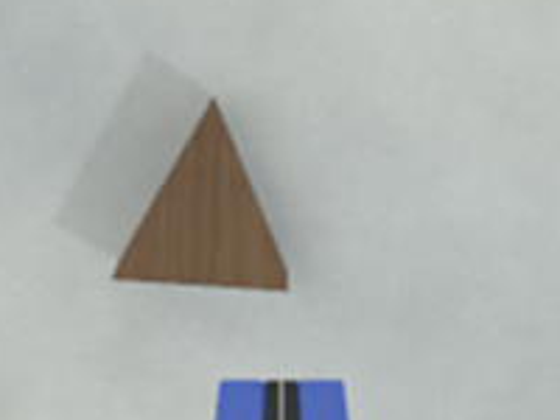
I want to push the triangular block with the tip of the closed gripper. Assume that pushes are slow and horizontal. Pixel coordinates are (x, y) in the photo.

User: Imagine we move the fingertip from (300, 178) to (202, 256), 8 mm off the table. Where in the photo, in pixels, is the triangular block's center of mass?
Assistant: (205, 219)

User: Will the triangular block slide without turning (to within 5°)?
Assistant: No.
